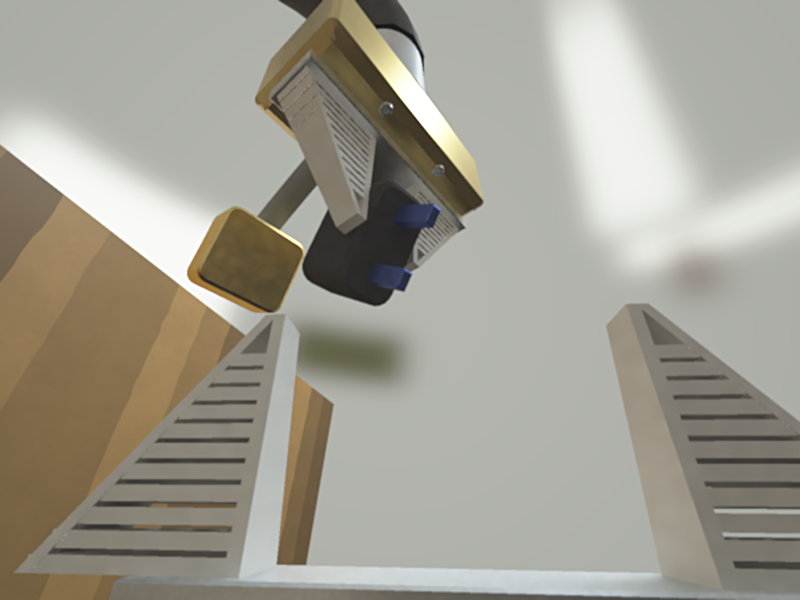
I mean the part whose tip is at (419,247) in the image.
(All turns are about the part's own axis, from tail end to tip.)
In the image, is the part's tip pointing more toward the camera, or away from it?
Toward
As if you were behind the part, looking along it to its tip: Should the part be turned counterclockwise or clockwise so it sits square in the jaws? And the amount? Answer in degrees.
5 degrees counterclockwise
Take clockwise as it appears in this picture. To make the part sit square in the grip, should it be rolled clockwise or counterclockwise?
Clockwise
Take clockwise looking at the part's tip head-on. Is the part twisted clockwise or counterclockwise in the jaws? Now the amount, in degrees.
5 degrees counterclockwise
